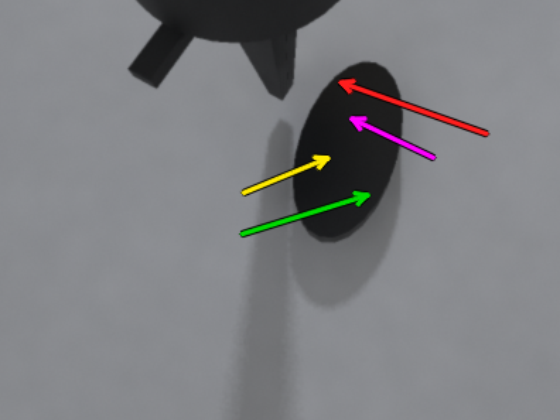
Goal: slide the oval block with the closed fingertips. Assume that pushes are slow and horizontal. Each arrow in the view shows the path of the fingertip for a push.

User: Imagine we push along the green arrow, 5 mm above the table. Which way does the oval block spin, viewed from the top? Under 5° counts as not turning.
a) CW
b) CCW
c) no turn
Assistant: b

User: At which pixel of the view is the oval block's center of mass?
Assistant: (348, 149)
